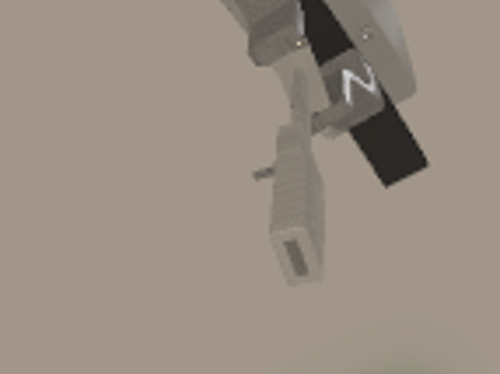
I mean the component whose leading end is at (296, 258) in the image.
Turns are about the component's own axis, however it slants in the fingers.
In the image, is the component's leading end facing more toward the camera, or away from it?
toward
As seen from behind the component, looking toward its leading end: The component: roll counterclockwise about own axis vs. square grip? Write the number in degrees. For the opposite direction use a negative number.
14
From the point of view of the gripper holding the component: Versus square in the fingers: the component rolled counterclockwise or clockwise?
counterclockwise
